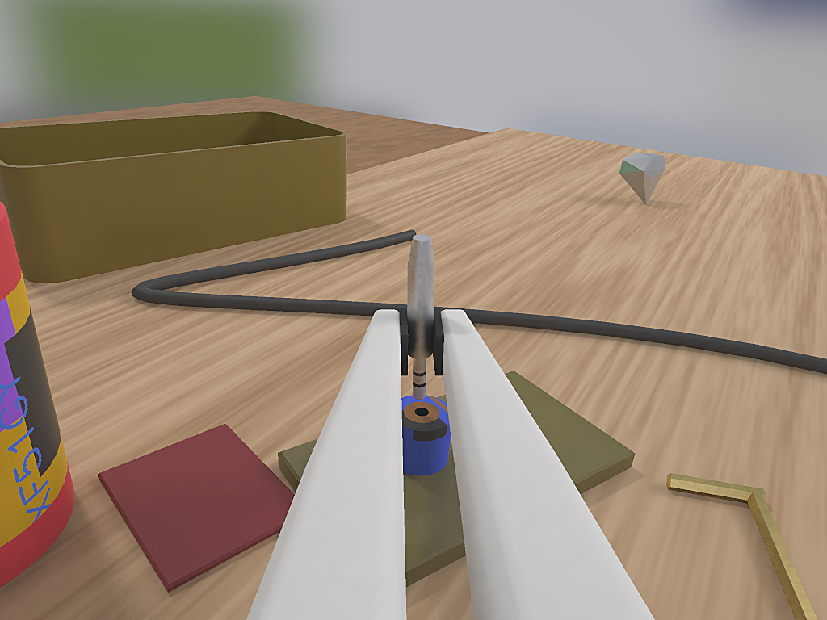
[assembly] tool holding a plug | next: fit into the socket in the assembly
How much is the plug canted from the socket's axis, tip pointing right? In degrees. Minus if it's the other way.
3
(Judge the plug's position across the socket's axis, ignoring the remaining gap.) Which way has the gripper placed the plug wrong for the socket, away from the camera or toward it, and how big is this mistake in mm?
Toward the camera, 0.8 mm.
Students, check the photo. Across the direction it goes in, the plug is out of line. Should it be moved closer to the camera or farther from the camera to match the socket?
Farther
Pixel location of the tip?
(418, 397)
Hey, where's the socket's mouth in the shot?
(421, 412)
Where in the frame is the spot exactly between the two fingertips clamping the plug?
(419, 326)
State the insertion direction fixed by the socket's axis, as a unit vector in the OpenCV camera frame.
[-0.06, 0.90, 0.44]
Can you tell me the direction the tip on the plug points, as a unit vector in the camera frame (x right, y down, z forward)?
[-0.01, 0.90, 0.44]
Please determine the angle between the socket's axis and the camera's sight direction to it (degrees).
55°
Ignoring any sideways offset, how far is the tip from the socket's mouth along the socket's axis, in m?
0.0054 m
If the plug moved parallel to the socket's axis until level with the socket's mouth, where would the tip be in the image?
(417, 413)
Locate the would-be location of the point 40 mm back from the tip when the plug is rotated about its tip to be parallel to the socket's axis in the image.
(429, 259)
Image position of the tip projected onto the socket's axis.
(423, 395)
